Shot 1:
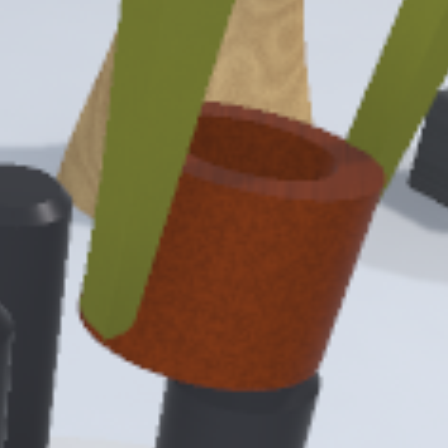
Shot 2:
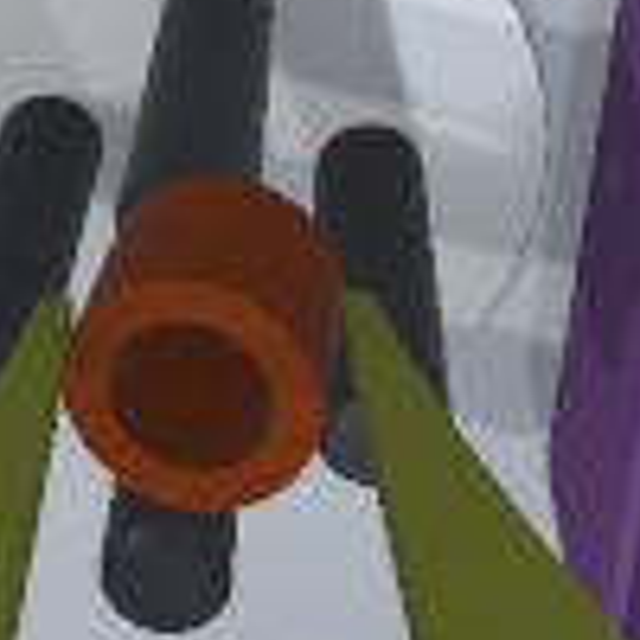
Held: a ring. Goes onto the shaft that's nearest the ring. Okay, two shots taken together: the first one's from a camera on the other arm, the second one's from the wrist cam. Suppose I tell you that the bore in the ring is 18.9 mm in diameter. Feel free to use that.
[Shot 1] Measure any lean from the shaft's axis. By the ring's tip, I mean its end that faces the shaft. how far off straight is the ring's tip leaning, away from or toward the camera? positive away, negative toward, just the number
-5°
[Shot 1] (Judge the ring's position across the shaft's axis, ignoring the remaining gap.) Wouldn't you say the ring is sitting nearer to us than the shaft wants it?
Yes
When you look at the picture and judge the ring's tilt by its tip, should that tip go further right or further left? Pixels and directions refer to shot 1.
The tip should go further right.
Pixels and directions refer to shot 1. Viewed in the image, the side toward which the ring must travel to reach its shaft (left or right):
Right
